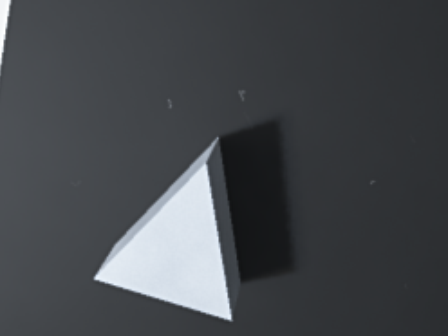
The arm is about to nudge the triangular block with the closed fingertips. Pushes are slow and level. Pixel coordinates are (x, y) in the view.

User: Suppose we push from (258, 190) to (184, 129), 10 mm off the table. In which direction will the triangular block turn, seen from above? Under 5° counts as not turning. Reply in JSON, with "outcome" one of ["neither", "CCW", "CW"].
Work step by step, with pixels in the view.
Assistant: In the view, it goes mostly left.
The center of mass is at (184, 240). Projected to the push's height, it's at (185, 236).
The push's line passes above the center of mass.
Pushing left, above the center of mass, turns it counterclockwise.
Answer: {"outcome": "CCW"}
